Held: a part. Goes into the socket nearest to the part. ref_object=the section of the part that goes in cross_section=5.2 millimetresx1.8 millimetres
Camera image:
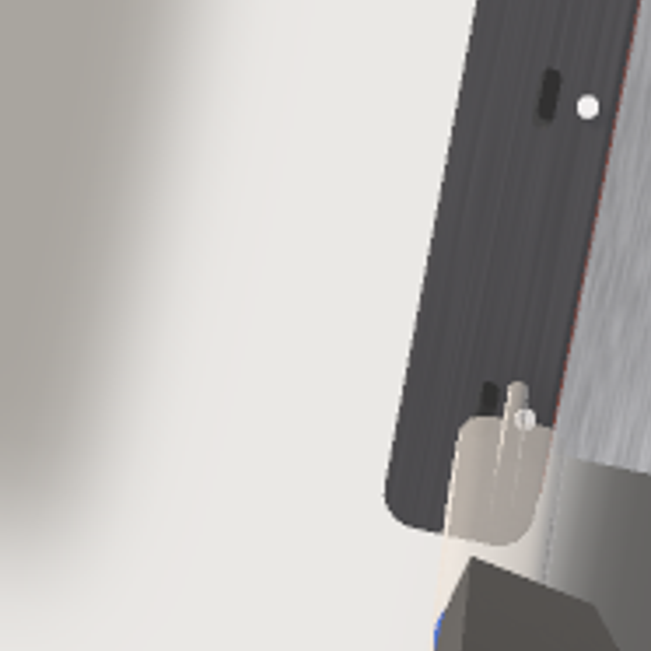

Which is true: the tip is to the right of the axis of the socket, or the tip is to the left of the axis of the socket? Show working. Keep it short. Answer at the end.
Tip at (515, 406), socket at (485, 410)
Gap along the axis ≈ 1.3 mm
Pushed straight in, it lands at (516, 402)
Its miss has a component of 31.6 px to the right
Scale that way ≈ 10.78 px/mm
Offset = 31.6 / 10.78 = 2.9 mm
=> right
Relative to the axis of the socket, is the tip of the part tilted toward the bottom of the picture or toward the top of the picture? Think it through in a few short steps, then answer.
Tip at (515, 406)
20 mm back along its center line: (499, 524)
If it were straight, that would be at (500, 465)
The difference has a component of 61.2 px toward the bottom of the picture
At about 12.18 px/mm, that's 61.2 / 12.18 = 5.0 mm
Its rear end leans asin(5.0 / 20) = 14° that way, so its tip points toward the top of the picture
=> up
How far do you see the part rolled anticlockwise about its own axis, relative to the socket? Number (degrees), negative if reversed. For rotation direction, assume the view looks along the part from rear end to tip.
1
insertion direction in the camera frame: [0.09, -0.12, 0.99]
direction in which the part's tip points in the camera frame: [0.09, -0.36, 0.93]
